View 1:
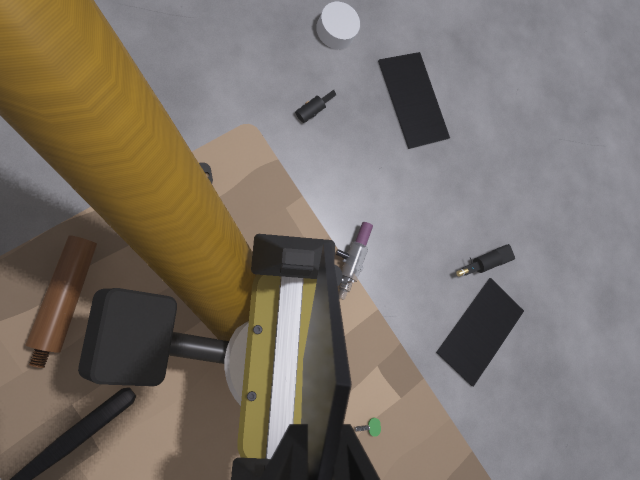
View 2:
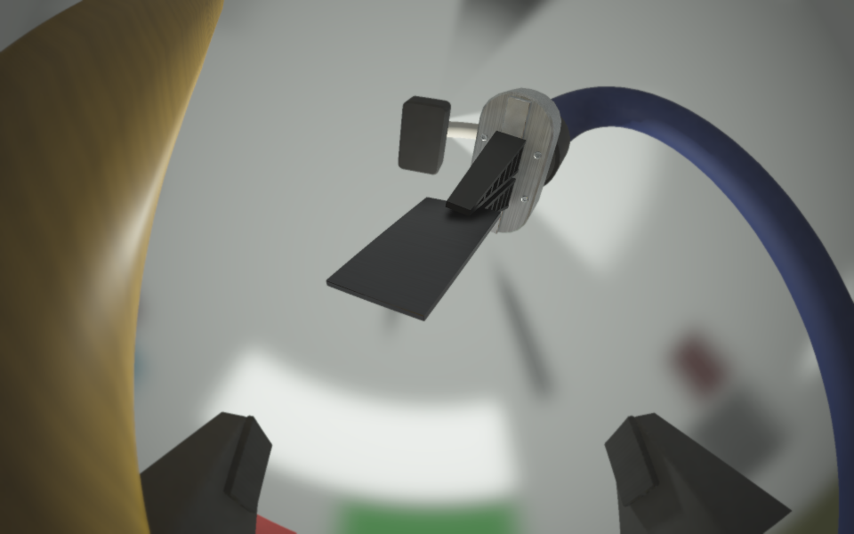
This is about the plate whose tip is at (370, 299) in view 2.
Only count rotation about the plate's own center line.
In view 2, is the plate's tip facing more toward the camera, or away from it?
toward
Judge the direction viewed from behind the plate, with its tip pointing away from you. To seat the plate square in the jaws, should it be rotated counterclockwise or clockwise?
counterclockwise
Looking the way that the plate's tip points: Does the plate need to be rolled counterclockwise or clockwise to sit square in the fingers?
counterclockwise
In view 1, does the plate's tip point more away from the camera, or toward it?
away
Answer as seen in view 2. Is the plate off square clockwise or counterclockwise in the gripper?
counterclockwise
